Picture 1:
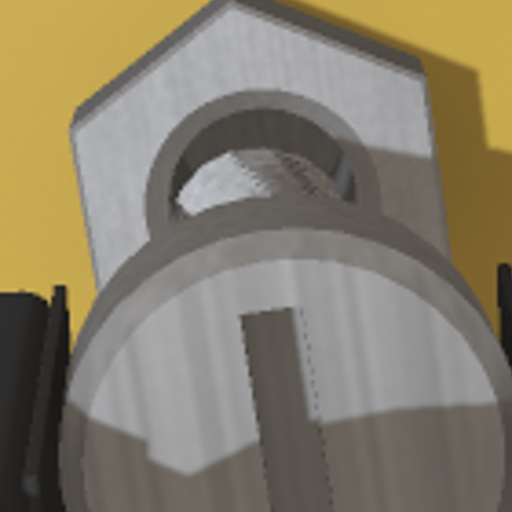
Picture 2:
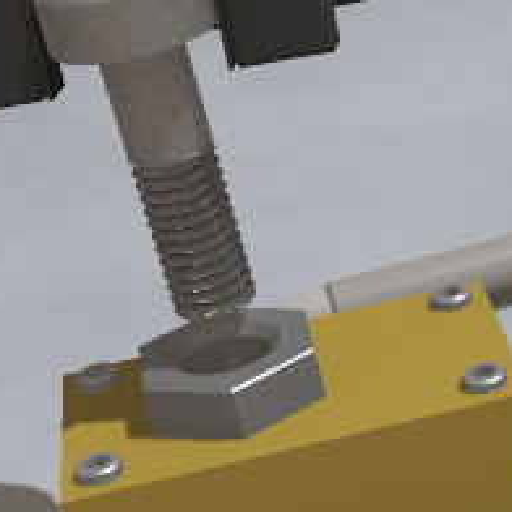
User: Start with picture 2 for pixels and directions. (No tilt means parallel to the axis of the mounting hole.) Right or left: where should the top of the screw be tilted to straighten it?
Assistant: right
